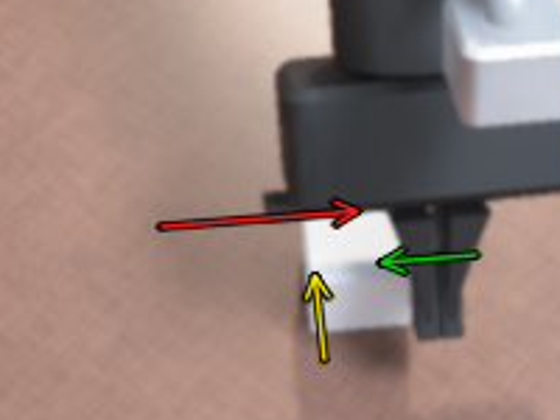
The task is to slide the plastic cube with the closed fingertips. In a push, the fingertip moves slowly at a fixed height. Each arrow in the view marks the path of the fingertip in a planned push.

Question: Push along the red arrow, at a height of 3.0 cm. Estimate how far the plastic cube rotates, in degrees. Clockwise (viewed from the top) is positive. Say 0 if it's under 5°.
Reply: 41
